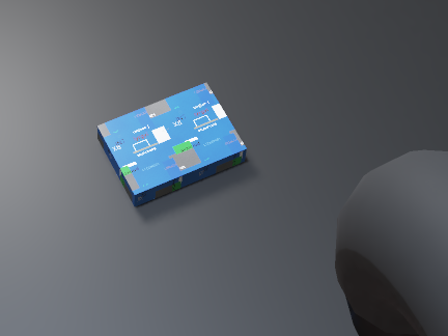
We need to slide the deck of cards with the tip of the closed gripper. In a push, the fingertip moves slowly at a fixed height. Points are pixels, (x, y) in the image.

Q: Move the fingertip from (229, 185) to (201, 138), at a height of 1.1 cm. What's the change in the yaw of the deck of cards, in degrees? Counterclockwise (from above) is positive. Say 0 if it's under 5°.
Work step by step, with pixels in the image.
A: In the image, it goes mostly up.
The center of mass is at (171, 143).
The push's line passes right of the center of mass.
Pushing up, right of the center of mass, turns it counterclockwise.
Answer: 20
